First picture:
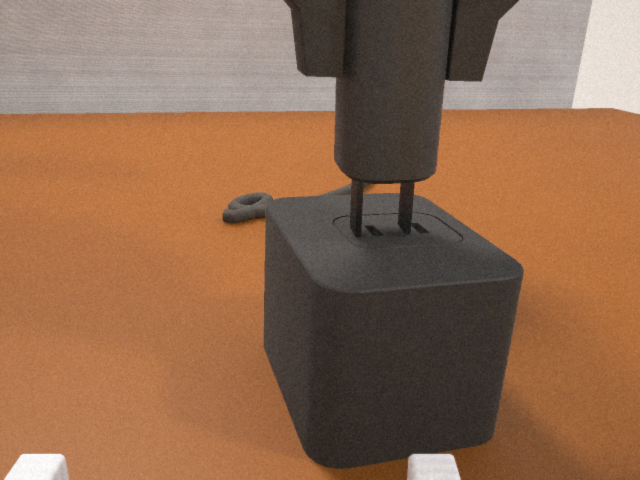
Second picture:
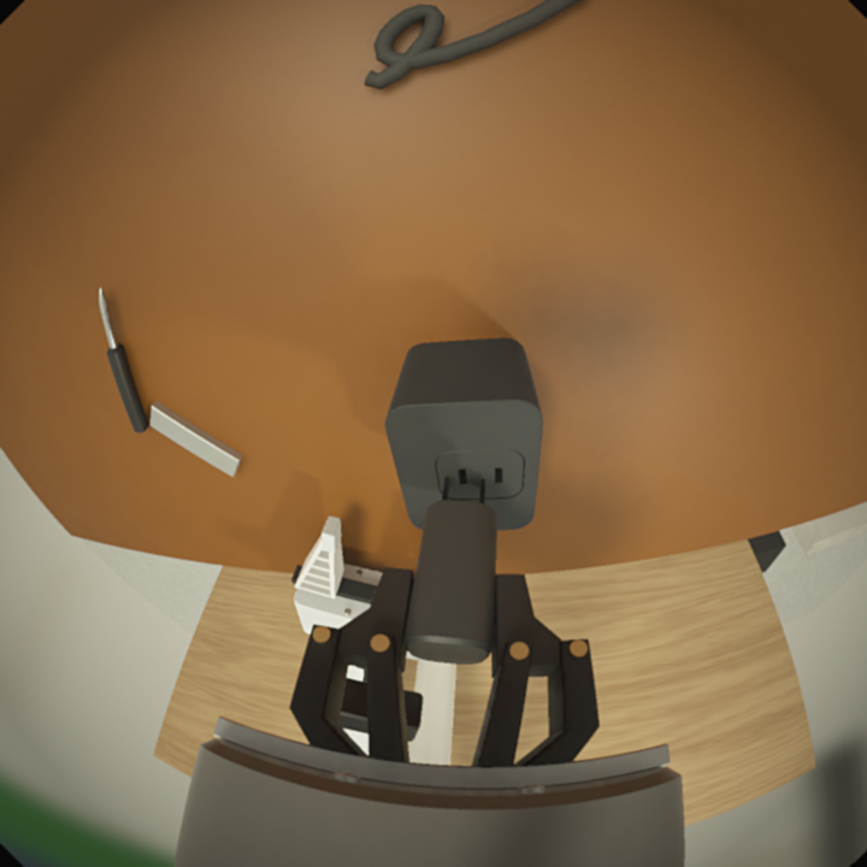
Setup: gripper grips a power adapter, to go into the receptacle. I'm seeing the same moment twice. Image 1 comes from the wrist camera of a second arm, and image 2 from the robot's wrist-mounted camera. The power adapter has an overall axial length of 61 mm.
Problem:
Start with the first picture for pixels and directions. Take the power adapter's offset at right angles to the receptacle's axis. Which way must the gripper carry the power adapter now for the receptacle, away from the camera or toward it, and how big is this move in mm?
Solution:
Away from the camera, 4.5 mm.
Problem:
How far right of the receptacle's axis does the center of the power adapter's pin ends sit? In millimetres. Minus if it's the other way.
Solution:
-4.2
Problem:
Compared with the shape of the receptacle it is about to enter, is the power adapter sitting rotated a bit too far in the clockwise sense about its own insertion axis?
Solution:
Yes
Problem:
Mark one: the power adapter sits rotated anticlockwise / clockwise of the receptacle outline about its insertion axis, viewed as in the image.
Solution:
clockwise
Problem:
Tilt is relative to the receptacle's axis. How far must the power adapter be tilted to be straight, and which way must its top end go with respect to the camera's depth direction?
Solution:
3.5 degrees, top end away from the camera
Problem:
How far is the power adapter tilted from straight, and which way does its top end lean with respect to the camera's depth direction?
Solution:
3.5 degrees, top end toward the camera
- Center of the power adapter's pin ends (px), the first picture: (379, 231)
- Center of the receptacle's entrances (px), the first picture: (396, 229)
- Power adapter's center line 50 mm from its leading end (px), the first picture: (392, 23)
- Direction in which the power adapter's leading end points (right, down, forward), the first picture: [-0.02, 0.91, 0.41]
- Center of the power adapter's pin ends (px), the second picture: (464, 482)
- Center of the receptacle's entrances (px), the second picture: (480, 476)
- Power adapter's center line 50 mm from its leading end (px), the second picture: (451, 617)
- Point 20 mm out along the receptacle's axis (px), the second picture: (480, 521)
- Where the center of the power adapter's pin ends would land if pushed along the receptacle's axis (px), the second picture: (464, 481)
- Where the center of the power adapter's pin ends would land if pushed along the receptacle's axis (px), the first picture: (379, 233)
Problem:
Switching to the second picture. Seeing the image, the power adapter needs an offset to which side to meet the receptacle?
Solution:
The right
